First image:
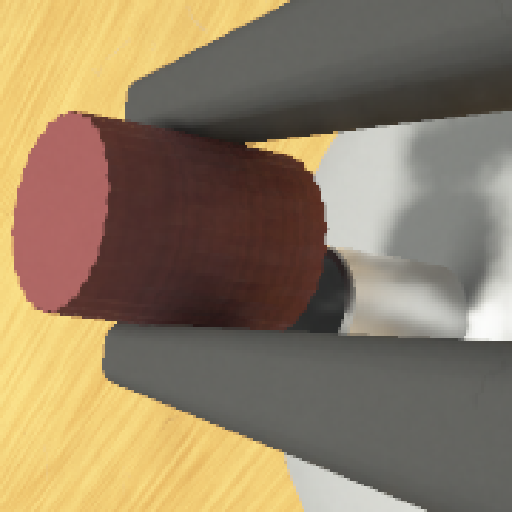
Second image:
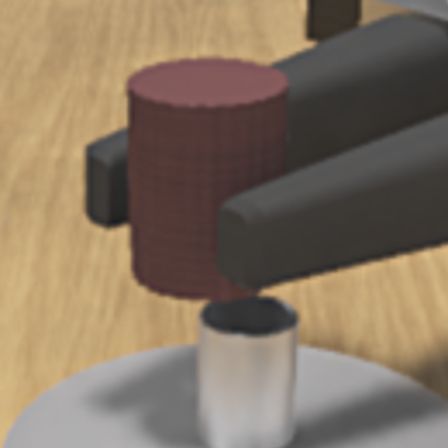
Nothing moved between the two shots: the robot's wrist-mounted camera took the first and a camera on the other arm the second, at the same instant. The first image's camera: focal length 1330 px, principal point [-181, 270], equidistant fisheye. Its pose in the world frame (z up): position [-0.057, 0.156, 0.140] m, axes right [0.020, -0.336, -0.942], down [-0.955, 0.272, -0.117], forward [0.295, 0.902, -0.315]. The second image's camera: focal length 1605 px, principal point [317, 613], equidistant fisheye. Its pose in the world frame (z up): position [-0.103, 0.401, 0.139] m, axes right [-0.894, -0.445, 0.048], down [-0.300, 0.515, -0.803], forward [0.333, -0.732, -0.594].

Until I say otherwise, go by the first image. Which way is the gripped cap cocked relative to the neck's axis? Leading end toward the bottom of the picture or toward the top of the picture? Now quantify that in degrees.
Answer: Down, 0.3°

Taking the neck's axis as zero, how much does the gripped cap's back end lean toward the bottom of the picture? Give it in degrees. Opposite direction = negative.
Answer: -0.3

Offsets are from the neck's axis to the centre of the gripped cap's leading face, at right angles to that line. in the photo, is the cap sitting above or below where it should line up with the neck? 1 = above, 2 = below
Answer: 1

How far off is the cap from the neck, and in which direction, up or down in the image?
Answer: 4.9 mm up

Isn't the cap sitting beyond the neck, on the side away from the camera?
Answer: Yes
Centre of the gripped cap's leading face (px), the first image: [268, 246]
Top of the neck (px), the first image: [313, 305]
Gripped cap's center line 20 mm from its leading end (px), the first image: [89, 216]
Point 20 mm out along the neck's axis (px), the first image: [141, 281]
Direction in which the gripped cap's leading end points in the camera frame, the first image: [0.95, 0.12, 0.30]
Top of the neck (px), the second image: [249, 313]
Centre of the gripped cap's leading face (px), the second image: [207, 269]
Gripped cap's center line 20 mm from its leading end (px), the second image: [207, 108]
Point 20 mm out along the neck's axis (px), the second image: [254, 153]
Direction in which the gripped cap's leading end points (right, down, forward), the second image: [-0.03, 0.80, 0.60]
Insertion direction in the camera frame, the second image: [-0.05, 0.80, 0.59]
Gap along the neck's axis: 4.7 mm
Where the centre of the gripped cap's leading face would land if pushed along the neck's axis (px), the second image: [206, 304]
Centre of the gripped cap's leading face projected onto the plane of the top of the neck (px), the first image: [305, 252]

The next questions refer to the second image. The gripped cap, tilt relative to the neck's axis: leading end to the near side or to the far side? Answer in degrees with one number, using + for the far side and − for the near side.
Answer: 0.5
